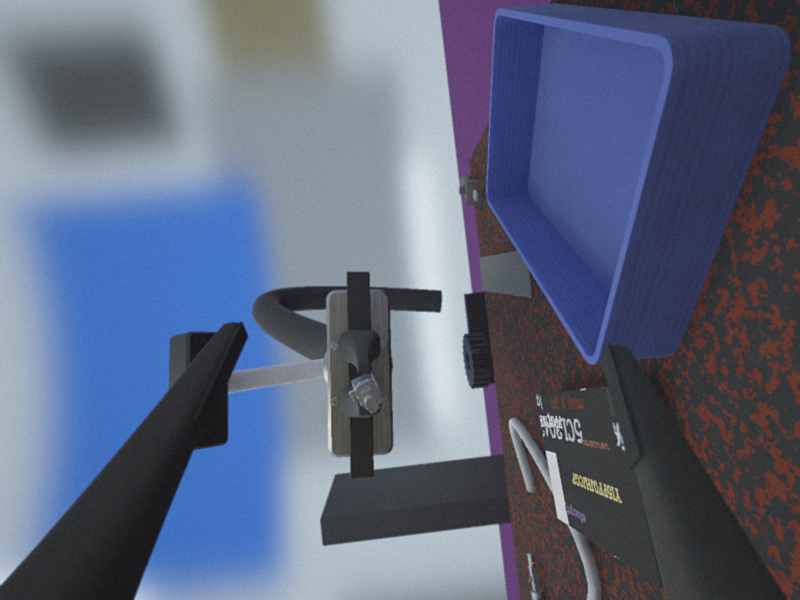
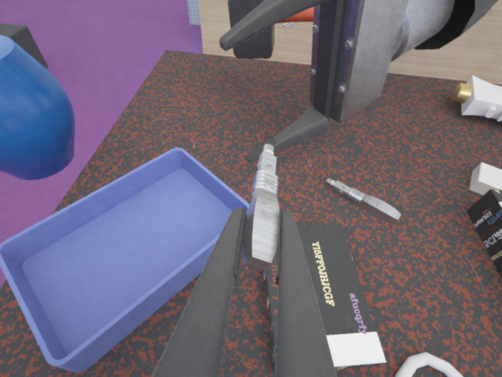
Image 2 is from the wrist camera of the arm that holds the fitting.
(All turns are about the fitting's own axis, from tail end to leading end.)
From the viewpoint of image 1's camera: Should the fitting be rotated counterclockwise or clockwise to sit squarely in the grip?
Clockwise
